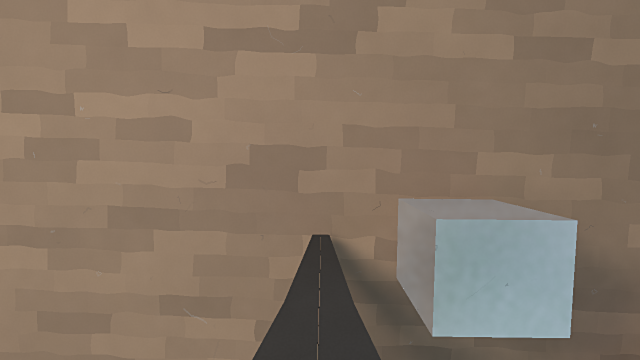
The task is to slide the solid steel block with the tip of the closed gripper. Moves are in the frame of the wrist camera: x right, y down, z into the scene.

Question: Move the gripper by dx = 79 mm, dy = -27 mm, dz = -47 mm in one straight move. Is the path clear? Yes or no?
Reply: No

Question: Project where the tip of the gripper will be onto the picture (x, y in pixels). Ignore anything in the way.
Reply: (520, 194)

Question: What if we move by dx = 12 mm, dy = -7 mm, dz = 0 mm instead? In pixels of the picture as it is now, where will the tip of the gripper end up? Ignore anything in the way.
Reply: (343, 226)
